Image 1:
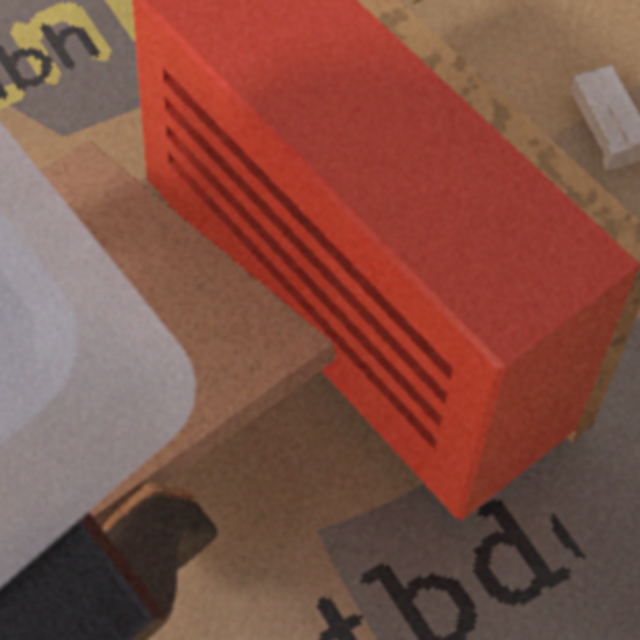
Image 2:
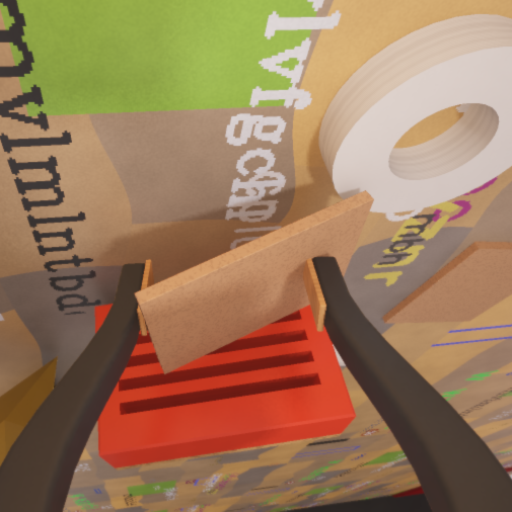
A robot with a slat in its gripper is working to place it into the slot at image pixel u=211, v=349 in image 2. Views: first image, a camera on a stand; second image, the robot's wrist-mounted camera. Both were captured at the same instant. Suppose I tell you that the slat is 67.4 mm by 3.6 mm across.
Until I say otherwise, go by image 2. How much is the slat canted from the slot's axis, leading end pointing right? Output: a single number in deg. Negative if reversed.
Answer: 0

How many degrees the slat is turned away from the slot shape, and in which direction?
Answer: 18° counterclockwise

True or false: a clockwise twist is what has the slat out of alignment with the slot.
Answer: False

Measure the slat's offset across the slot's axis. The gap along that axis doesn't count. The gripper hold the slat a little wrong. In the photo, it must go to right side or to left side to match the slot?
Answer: Left side

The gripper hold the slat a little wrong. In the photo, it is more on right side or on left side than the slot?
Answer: Right side

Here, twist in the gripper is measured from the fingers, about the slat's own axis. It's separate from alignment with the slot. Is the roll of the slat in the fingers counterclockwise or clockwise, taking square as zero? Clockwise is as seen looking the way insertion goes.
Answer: counterclockwise

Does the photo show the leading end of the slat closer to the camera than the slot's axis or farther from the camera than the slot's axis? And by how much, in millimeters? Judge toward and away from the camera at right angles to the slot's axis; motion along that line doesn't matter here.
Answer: farther, 5.5 mm

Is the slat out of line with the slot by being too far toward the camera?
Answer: No
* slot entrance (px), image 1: (296, 268)
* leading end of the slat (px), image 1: (203, 240)
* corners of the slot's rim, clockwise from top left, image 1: (166, 124), (442, 416), (439, 428), (166, 137)
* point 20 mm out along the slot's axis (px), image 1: (196, 338)
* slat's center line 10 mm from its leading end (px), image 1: (154, 273)
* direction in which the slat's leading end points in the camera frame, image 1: [0.79, -0.52, 0.33]
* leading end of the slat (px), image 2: (251, 327)
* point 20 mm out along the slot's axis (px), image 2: (209, 326)
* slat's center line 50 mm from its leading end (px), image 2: (258, 249)
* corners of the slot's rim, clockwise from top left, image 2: (117, 358), (305, 329), (308, 339), (117, 369)
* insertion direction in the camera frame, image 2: [0.09, 0.56, 0.83]
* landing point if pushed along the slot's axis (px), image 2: (250, 335)
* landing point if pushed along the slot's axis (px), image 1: (238, 216)
